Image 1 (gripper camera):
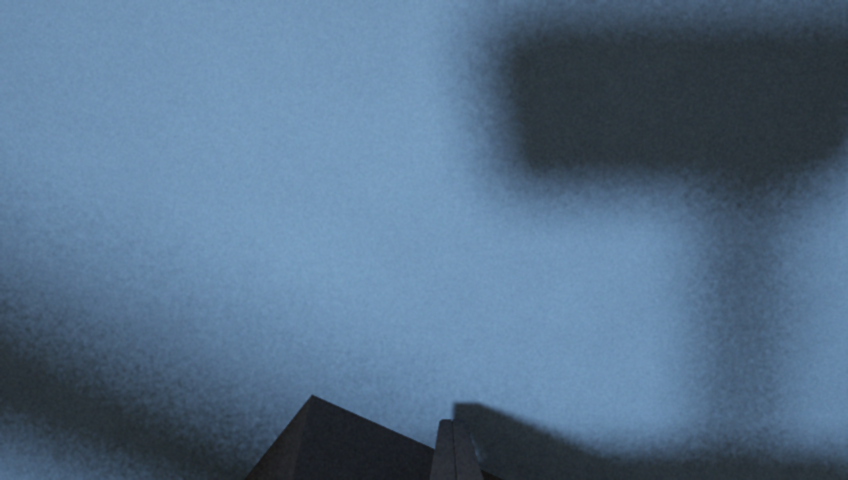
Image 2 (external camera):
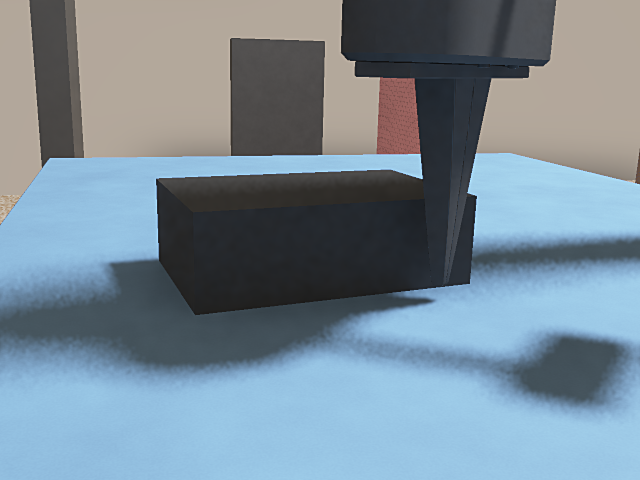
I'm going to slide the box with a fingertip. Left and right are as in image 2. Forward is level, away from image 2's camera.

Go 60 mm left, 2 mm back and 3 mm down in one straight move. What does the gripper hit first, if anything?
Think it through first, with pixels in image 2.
Path of the gripper's tip: (439, 284) to (315, 288)
Height above the table: 8 mm to 5 mm
After 19 mm, a finger hits the box at (401, 200).
Answer: The box
